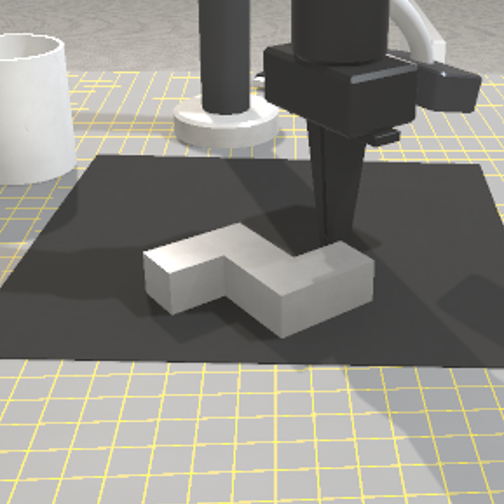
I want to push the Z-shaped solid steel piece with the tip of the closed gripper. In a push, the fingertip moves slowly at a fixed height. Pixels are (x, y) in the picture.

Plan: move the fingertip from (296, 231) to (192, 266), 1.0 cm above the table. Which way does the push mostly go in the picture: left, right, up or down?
left

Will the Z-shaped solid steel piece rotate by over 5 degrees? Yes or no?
Yes
